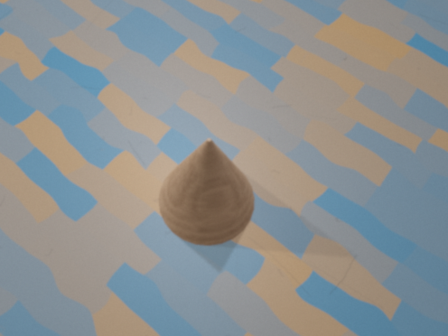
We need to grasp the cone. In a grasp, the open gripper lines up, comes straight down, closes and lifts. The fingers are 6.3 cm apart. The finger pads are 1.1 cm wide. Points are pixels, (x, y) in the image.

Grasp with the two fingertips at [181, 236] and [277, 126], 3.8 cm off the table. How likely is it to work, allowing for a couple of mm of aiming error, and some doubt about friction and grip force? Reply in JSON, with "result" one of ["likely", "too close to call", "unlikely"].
{"result": "unlikely"}
